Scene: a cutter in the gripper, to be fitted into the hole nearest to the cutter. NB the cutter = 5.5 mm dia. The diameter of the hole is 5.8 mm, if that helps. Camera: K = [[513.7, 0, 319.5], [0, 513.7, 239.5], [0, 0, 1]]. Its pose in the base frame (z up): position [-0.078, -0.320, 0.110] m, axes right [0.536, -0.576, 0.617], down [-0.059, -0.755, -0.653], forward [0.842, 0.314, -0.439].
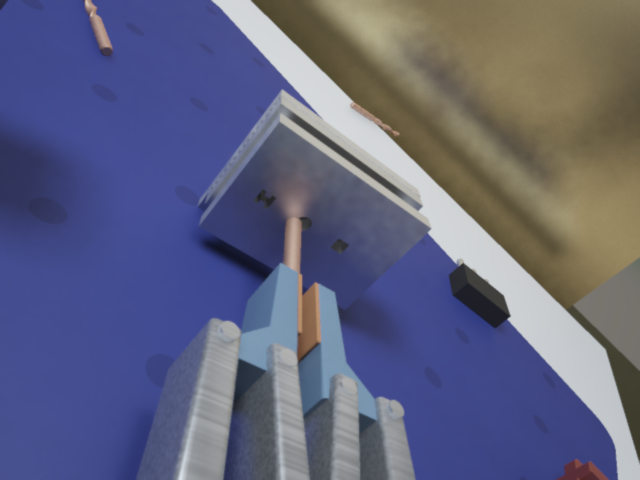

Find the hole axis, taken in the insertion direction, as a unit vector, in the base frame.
[0.70, 0.71, 0.00]
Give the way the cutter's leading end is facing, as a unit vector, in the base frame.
[0.68, 0.73, 0.08]
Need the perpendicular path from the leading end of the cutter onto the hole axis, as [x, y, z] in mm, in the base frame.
[2.2, -2.2, 1.6]
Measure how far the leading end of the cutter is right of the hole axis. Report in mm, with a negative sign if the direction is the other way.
-3
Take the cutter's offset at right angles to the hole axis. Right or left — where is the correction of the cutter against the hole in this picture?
Right
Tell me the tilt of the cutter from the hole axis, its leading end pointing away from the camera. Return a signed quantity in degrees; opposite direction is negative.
-5
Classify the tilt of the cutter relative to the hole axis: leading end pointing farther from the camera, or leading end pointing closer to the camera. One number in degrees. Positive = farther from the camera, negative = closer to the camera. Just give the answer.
-5
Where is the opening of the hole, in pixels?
(303, 223)
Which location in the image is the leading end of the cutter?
(293, 222)
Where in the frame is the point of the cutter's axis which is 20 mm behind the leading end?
(291, 261)
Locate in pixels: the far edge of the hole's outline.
(303, 230)
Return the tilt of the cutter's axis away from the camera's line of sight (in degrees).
38°
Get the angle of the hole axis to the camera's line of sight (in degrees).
34°
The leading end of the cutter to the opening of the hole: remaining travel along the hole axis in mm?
0 mm
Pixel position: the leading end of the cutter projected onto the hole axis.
(303, 224)
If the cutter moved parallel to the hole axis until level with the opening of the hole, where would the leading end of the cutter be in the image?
(293, 222)
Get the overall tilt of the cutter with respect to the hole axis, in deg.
5°
